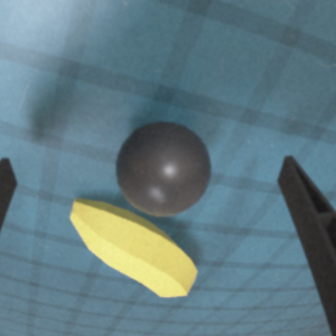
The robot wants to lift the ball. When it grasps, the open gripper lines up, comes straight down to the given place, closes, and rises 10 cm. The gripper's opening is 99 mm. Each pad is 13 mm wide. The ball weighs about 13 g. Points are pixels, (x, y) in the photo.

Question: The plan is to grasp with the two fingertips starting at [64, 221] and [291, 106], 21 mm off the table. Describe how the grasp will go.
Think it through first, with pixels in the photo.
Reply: Way in: clear.
The fingers overlap it by 14 mm from their tips.
Width at the pads: 32 mm
Once gripped, the pads press on it about 10° from head-on.
Weight: about 13 g
Center of mass: [163, 168], 0 mm horizontally from the middle of where it's gripped
The pads can hold that.
Answer: It's held firmly, and lifts cleanly.
